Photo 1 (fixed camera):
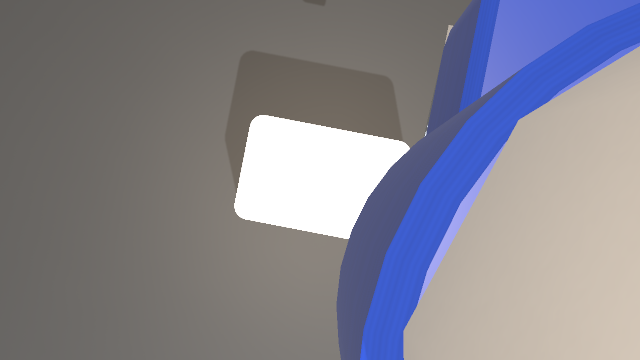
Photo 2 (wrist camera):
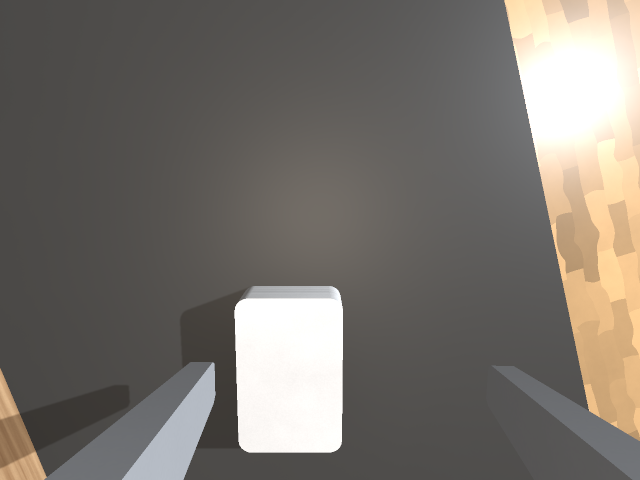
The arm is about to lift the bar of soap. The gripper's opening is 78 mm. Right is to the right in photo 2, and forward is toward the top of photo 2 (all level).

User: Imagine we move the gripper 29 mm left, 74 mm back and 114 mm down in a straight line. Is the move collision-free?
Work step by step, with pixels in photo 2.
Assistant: Path of the gripper's tip: (351, 381) to (285, 404)
Height above the table: 108 mm to -6 mm
After 131 mm, a finger hits the table at (211, 395).
Answer: No.
